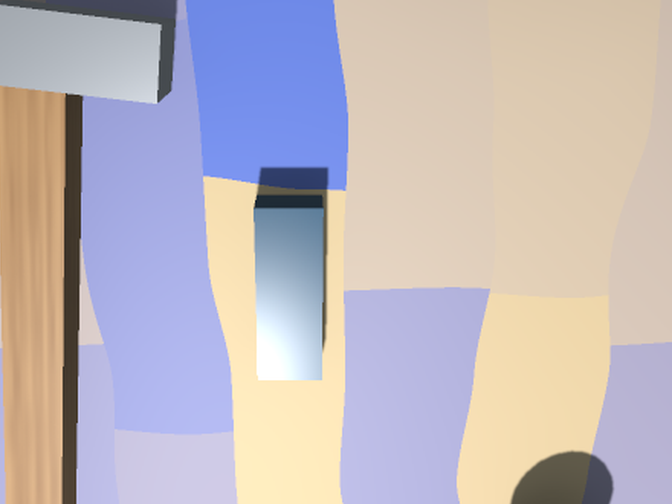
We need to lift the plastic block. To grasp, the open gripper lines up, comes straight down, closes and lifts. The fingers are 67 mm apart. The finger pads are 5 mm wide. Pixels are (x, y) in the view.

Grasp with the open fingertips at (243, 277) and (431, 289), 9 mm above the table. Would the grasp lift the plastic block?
Yes.
